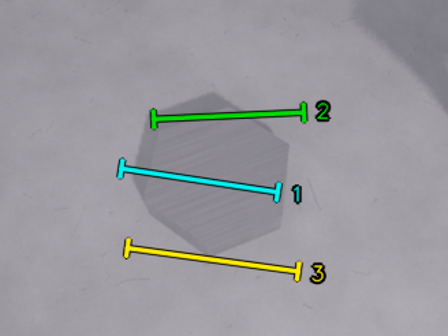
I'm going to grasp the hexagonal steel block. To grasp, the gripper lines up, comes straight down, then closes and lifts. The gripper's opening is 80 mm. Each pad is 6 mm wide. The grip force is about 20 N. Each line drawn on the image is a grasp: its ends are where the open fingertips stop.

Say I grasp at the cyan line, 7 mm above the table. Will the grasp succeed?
No
